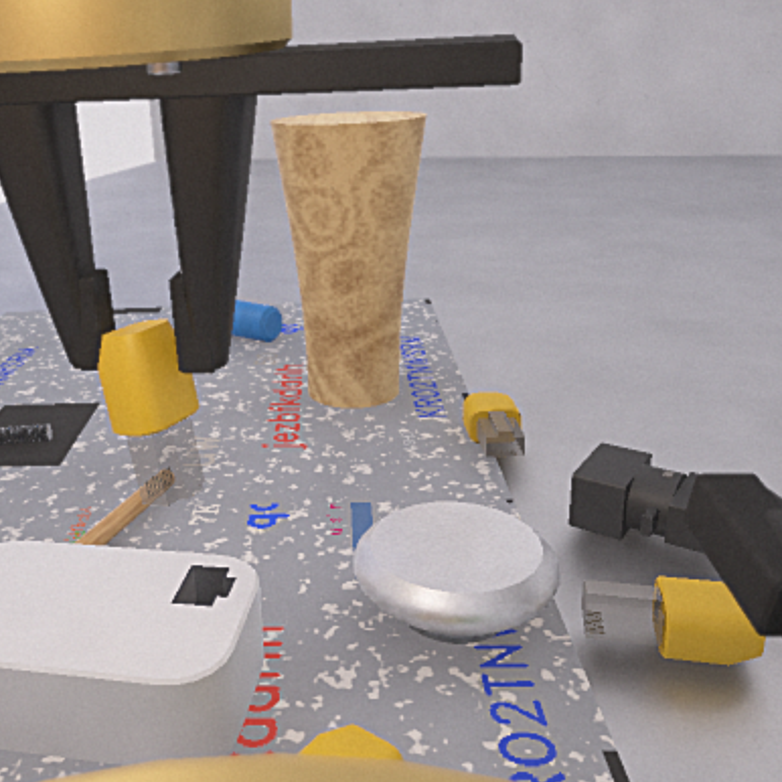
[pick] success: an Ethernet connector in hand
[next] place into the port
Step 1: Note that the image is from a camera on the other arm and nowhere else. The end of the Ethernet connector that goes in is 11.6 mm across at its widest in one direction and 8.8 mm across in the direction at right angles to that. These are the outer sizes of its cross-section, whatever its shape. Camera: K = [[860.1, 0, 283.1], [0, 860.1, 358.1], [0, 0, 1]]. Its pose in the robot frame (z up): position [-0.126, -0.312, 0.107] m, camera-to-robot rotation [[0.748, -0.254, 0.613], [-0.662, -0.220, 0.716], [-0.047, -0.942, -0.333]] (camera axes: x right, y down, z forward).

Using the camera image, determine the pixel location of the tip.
(174, 493)
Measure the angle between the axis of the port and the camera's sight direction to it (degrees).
56.3
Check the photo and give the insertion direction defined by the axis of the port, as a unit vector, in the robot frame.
[0.00, 0.00, -1.00]
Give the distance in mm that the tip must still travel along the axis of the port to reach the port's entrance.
21.3 mm
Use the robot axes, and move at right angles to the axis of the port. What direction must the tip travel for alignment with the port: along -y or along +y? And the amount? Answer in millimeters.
2.3 mm -y
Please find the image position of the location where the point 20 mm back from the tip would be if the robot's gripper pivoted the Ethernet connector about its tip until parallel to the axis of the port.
(165, 399)
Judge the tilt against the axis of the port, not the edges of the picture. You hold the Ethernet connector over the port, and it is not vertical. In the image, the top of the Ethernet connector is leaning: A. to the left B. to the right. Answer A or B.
A
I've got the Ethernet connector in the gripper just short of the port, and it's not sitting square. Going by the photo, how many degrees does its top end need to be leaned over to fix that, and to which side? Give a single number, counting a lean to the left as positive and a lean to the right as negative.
-7.2°
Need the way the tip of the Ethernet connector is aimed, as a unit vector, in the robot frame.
[0.03, -0.18, -0.98]
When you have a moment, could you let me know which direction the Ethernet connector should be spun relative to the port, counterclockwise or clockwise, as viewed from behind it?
Counterclockwise
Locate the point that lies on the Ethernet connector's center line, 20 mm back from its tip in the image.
(151, 396)
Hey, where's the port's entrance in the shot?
(201, 585)
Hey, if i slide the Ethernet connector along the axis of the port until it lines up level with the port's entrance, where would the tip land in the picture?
(183, 586)
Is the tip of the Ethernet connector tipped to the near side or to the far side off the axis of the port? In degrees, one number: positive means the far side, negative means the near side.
-7.8
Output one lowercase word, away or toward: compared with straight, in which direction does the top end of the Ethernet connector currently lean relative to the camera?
away
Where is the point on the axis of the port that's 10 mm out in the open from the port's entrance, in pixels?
(197, 542)
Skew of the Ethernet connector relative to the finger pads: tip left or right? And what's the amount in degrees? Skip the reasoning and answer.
9.4° right
